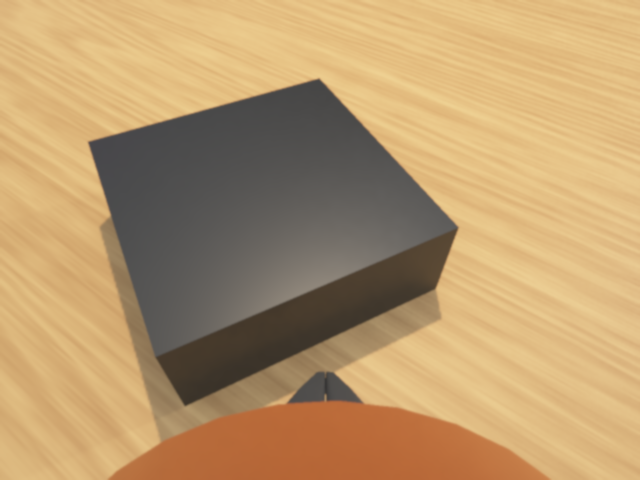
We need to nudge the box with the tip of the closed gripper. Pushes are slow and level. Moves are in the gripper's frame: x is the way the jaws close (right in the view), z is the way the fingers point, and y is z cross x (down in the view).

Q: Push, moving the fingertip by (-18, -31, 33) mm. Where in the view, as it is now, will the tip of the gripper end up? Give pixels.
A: (283, 270)

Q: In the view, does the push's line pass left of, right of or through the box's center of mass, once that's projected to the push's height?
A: Through it

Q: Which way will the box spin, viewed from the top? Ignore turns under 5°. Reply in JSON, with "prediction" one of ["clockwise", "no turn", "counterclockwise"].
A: {"prediction": "no turn"}
